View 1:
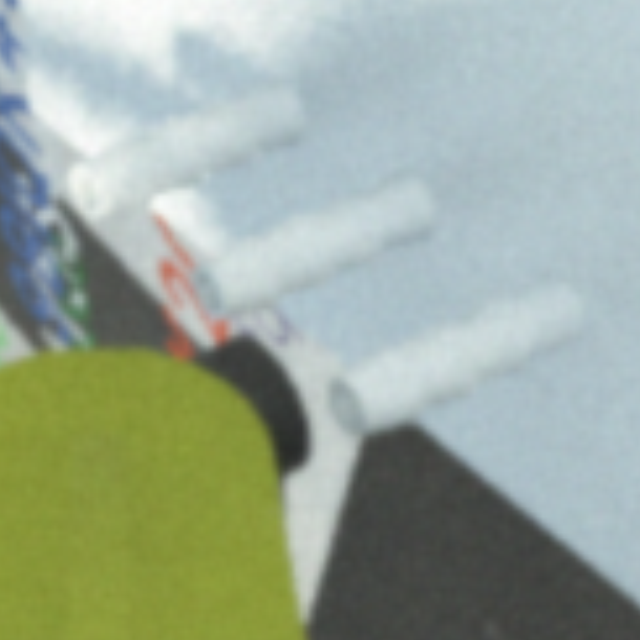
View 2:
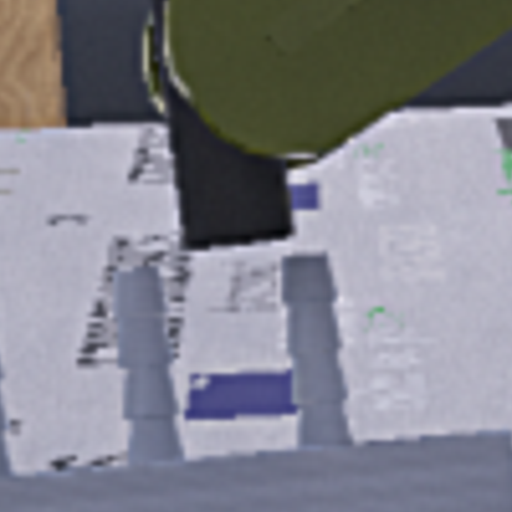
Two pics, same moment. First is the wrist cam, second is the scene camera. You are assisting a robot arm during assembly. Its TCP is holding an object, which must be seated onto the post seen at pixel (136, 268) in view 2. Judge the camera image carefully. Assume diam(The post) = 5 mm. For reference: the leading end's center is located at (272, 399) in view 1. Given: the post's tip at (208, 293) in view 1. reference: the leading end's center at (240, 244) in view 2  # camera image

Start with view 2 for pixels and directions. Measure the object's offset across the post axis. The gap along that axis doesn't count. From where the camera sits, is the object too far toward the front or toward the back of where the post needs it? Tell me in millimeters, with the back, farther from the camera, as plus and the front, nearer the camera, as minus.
-1.1 mm
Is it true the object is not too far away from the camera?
Yes
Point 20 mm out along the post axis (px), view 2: (110, 32)
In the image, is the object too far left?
No
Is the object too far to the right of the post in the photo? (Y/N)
Y
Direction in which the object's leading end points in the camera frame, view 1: [0.86, -0.43, 0.27]
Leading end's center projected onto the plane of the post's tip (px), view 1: (286, 393)
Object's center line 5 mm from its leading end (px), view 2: (232, 185)
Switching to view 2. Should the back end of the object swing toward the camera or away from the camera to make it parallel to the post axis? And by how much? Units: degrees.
6° away
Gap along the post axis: 1.1 mm
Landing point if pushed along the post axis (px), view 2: (241, 257)
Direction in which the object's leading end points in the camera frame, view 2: [0.12, 0.98, 0.15]
